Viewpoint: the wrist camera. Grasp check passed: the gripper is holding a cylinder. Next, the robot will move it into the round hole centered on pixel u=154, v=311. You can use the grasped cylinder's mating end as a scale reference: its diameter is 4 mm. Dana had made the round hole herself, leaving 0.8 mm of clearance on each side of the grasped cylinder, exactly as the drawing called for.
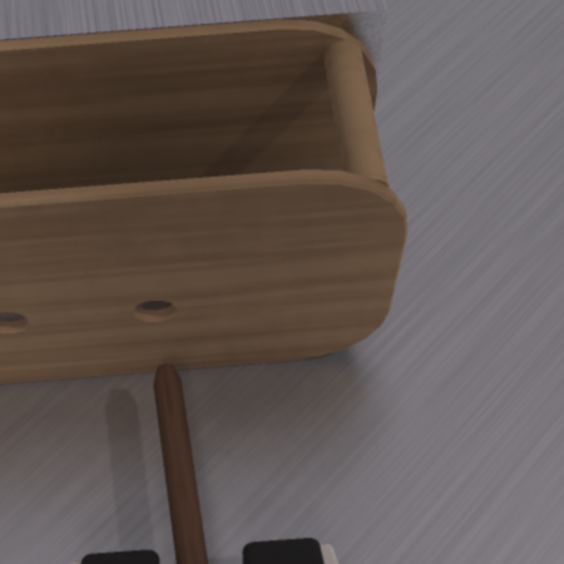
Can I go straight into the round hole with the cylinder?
No. Tilt the cylinder's rear end 5 degrees left, pivoting on its leading end. Move the cylinder 1 mm left and 8 mm closer to the camera. Then push it straight in.
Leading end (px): x=165, y=366
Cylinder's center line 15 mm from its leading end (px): x=179, y=469
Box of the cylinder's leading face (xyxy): [157, 363, 173, 370]
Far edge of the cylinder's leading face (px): x=165, y=370
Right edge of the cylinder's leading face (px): x=173, y=365
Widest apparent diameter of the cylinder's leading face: 16 px
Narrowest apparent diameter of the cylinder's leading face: 7 px
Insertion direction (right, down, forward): [-0.07, -0.82, 0.57]
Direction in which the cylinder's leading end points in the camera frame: [-0.15, -0.82, 0.56]
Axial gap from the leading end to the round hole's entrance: 5 mm
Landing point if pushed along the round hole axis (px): x=163, y=337
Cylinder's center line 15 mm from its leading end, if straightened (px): x=170, y=470
